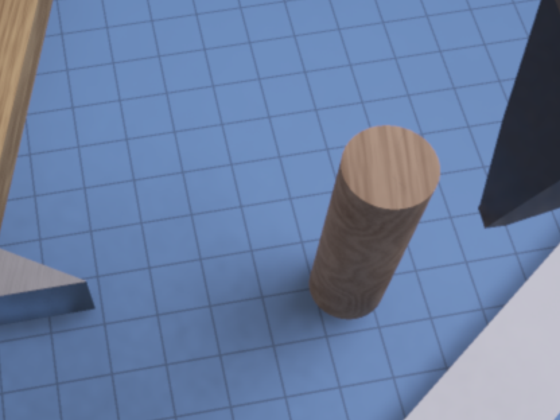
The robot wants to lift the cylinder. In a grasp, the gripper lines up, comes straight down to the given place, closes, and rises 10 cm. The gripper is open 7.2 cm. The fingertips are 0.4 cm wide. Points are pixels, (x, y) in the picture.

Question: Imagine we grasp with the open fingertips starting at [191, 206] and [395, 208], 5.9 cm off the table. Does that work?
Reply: No.
